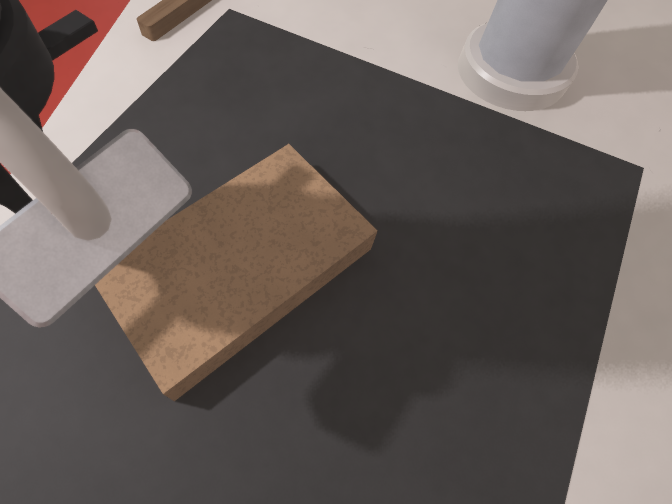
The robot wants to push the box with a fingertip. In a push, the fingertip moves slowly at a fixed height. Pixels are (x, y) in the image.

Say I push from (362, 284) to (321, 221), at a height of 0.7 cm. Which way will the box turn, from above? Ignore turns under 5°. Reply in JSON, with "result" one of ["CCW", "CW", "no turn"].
{"result": "CCW"}

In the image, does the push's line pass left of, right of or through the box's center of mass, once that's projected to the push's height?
Right of it

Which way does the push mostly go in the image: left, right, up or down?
up
